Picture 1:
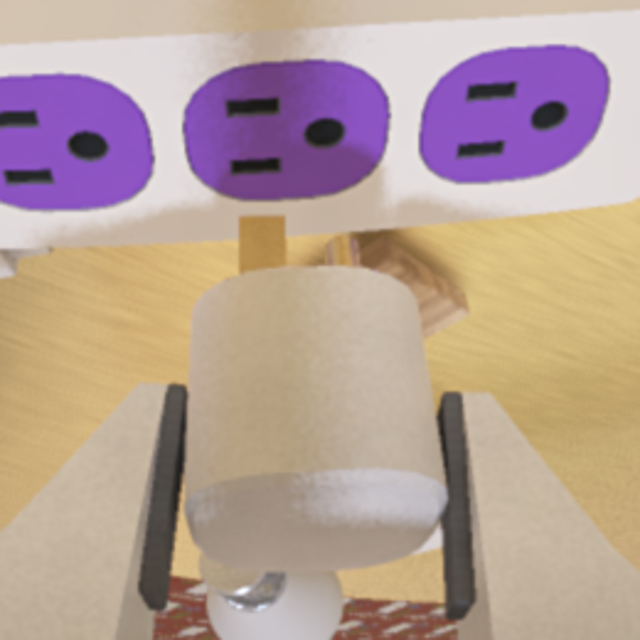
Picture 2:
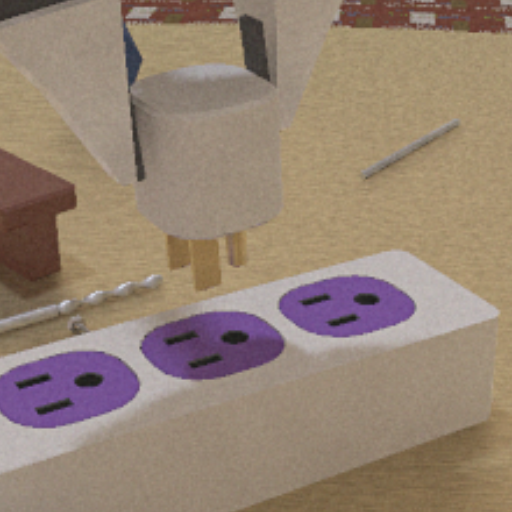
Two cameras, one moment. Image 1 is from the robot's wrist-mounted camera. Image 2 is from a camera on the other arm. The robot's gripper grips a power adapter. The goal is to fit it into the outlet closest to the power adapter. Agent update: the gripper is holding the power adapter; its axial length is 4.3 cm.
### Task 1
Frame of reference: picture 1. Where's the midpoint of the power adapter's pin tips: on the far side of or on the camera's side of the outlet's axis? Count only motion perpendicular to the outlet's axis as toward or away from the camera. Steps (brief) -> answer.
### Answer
Picture 1: tip at [299, 245], outlet at [287, 136]
Picture 2: tip at [214, 270], outlet at [212, 343]
Let g be the gap along the axis, d the offset away from picture 1's camera, and s the offset to the right in picture 1
s ≈ -0.2 mm
In picture 1 it looks 15.7 mm out along the axis: 0.69 g + 0.73 d = 15.7
In picture 2 it looks 16.2 mm out along the axis: 0.88 g - 0.41 d + 0.25 s = 16.2
Solving: g = 19.8 mm, d = 2.8 mm
Final answer: far side
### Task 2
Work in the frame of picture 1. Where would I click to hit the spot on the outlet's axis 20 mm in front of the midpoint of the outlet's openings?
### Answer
[299, 233]
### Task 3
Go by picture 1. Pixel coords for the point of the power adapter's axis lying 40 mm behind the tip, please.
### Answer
[314, 508]
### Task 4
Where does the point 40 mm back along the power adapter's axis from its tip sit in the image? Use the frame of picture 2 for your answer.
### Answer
[201, 102]
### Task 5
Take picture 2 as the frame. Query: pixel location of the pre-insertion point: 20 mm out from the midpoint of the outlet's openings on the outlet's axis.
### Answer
[209, 265]
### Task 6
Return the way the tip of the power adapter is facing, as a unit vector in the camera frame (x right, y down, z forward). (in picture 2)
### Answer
[-0.01, 0.84, 0.55]
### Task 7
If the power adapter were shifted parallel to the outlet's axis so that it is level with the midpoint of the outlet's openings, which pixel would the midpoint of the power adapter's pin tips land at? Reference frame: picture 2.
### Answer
[218, 348]
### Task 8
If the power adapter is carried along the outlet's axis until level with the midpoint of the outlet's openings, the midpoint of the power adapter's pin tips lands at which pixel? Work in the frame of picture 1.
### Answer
[287, 148]
